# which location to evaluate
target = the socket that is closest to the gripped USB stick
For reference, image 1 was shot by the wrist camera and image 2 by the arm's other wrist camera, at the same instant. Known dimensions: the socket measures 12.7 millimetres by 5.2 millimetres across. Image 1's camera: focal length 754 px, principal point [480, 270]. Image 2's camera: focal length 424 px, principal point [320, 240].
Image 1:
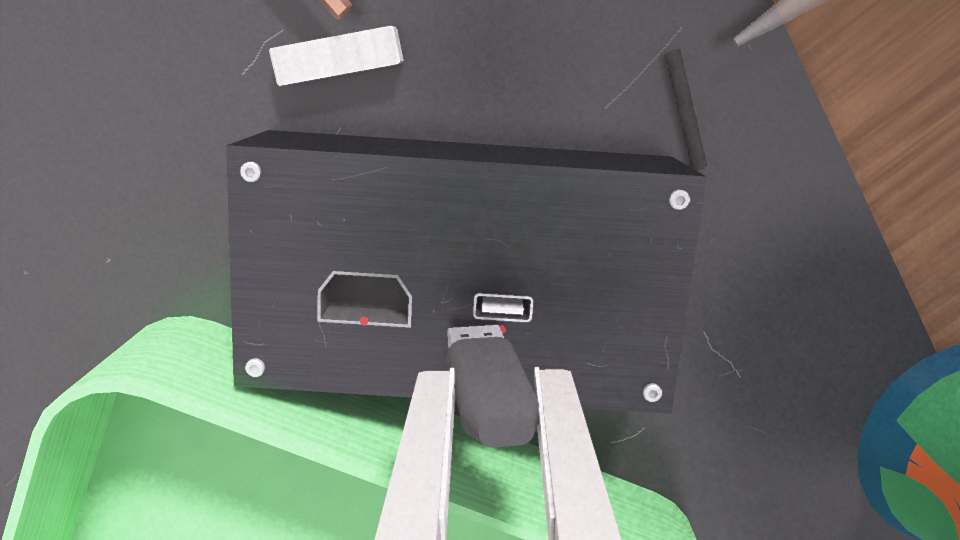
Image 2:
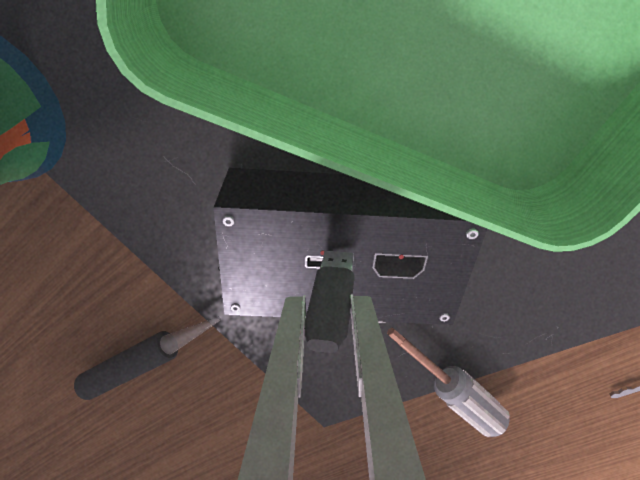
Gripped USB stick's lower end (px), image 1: [473, 335]
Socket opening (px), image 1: [503, 307]
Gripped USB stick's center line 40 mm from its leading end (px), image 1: [500, 414]
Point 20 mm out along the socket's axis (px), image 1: [504, 339]
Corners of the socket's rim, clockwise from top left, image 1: [476, 295], [531, 299], [529, 320], [475, 316]
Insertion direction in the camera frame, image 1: [0.01, -0.28, 0.96]
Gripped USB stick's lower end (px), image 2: [339, 255]
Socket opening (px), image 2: [321, 262]
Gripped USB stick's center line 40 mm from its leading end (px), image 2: [325, 330]
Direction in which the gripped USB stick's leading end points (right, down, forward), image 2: [0.15, -0.58, 0.80]
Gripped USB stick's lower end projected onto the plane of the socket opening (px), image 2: [338, 251]
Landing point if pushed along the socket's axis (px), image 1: [473, 331]
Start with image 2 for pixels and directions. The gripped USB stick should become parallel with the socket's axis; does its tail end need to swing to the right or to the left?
Right
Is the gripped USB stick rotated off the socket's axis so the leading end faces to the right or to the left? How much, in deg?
Right, 8°
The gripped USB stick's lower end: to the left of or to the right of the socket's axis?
Right
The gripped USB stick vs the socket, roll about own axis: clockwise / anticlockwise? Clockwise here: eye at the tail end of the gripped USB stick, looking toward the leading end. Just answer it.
Anticlockwise
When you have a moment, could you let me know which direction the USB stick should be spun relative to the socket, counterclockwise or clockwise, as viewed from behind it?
Clockwise
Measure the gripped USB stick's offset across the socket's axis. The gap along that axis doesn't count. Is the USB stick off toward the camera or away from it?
toward
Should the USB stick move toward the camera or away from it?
away
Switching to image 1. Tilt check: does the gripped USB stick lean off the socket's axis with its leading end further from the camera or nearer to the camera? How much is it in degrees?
0°
